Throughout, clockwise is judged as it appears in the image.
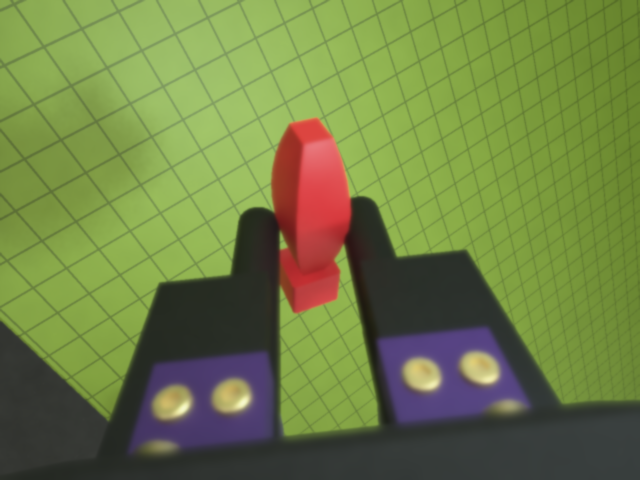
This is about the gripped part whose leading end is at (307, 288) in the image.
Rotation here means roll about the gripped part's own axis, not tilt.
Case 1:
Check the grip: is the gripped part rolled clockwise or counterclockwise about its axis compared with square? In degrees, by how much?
counterclockwise, 18.6 deg
